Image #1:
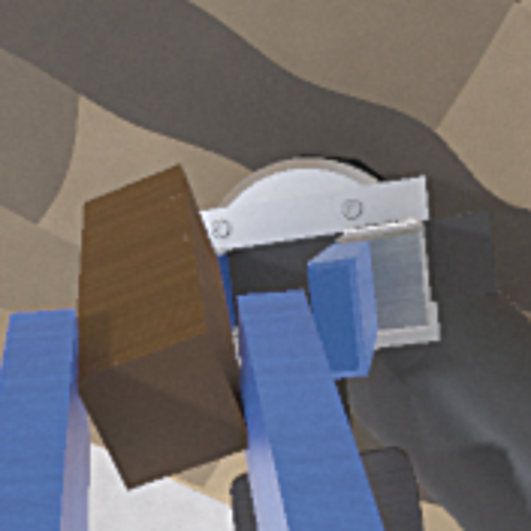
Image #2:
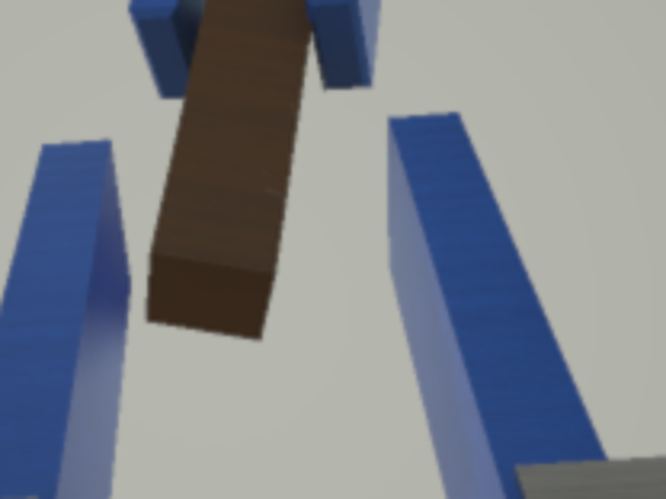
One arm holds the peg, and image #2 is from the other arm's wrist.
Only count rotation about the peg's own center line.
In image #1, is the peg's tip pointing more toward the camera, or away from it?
Away
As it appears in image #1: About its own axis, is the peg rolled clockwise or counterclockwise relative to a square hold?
Counterclockwise
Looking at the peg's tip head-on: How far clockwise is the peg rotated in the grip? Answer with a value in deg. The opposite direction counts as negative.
18
